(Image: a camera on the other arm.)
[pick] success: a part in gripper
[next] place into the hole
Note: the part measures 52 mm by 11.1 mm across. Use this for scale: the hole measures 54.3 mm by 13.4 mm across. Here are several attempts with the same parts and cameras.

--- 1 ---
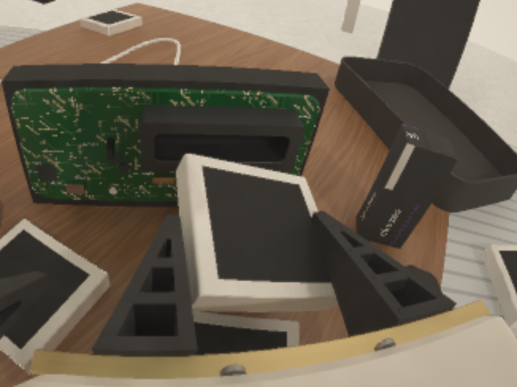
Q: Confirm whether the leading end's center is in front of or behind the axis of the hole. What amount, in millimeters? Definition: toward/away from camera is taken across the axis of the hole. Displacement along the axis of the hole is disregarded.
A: behind, 4.5 mm
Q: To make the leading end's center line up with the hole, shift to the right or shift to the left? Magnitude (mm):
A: left, 5.7 mm
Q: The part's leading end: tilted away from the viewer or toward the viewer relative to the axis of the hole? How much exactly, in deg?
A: toward, 5.2°
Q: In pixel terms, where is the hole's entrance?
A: (223, 149)

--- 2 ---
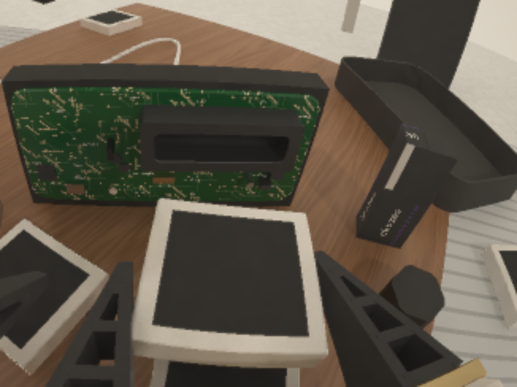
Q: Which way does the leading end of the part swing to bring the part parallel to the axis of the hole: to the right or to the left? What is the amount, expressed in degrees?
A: left, 8.0°
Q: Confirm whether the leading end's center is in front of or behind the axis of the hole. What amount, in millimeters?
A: behind, 6.5 mm
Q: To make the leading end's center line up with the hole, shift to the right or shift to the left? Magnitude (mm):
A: right, 2.0 mm
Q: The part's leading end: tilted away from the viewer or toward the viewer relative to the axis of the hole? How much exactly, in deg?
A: away, 4.8°
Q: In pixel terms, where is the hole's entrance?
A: (223, 149)

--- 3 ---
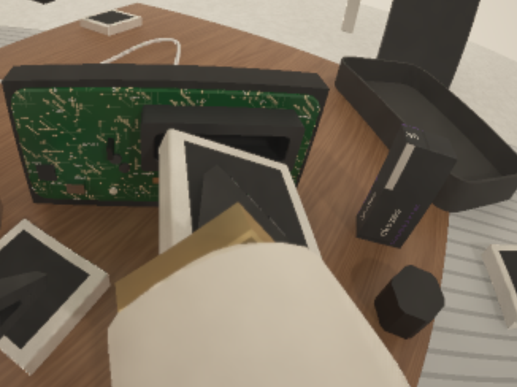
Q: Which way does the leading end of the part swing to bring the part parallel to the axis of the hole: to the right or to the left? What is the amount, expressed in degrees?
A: 0.0°
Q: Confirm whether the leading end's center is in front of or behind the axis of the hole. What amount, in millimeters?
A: in front, 0.2 mm
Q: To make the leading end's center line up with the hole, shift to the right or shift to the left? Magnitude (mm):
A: left, 0.5 mm
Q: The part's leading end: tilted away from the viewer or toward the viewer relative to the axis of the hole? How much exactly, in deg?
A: 0.0°
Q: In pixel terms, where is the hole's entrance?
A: (223, 149)

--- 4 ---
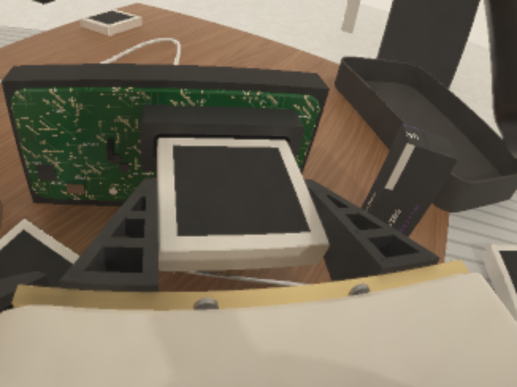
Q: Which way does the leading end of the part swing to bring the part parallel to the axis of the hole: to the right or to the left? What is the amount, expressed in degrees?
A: 0.0°
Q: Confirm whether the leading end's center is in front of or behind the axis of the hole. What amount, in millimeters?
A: 0.0 mm
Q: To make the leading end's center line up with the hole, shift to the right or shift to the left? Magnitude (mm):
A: 0.0 mm
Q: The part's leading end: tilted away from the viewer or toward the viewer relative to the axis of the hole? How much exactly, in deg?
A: 0.0°
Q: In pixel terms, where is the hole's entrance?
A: (223, 149)

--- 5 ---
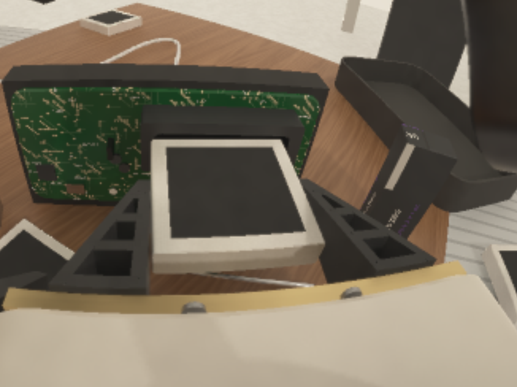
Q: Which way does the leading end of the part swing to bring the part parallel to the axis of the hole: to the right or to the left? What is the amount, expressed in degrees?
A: right, 1.0°
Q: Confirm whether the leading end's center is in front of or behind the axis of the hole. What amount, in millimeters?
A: in front, 0.8 mm
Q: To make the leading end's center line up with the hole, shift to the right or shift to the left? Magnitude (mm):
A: right, 2.4 mm
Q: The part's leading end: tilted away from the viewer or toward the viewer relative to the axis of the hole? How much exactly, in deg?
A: toward, 0.3°
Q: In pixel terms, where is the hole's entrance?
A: (223, 149)

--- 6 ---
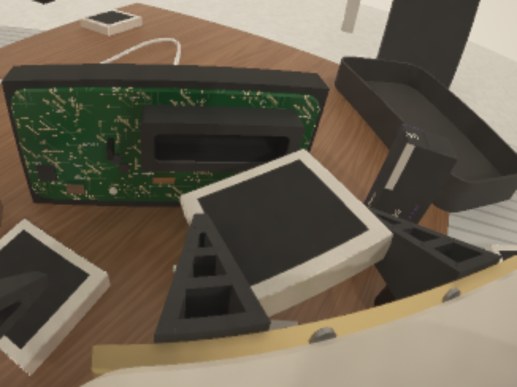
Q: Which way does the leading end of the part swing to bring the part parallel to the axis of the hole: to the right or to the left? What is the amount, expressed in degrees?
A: right, 14.0°
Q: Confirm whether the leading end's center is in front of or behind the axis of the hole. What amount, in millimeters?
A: behind, 6.3 mm
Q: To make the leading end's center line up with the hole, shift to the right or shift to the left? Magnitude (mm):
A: left, 5.9 mm
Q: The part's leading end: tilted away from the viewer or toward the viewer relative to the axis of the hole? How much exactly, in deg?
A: away, 5.6°
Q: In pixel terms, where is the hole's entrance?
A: (223, 149)

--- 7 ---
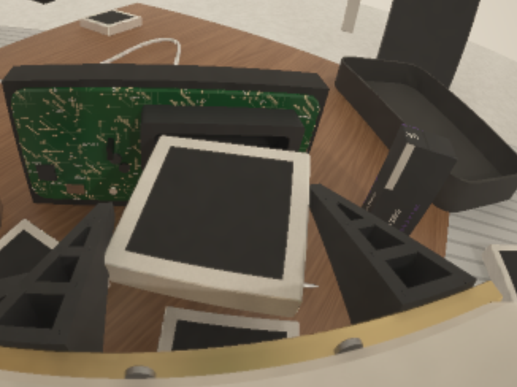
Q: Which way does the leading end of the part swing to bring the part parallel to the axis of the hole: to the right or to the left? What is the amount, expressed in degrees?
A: left, 18.8°
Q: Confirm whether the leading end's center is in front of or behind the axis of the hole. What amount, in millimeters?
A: in front, 9.8 mm
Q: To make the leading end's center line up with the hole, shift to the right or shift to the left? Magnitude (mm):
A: left, 3.0 mm
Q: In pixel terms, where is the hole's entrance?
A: (223, 149)

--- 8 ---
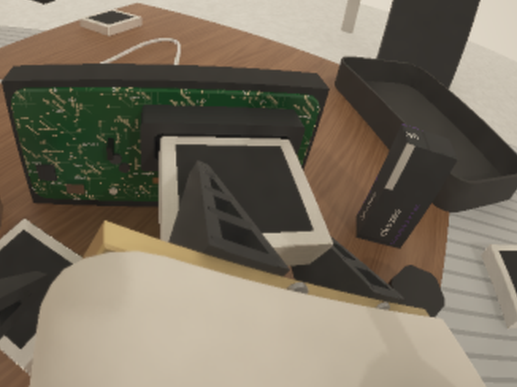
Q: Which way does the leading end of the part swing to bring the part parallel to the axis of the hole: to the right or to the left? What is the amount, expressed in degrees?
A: left, 0.2°
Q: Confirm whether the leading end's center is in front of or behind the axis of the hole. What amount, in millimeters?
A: in front, 0.3 mm
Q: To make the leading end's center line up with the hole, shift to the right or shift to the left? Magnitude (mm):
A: left, 1.1 mm
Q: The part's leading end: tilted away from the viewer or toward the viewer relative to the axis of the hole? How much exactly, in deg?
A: 0.0°
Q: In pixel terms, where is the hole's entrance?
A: (223, 149)
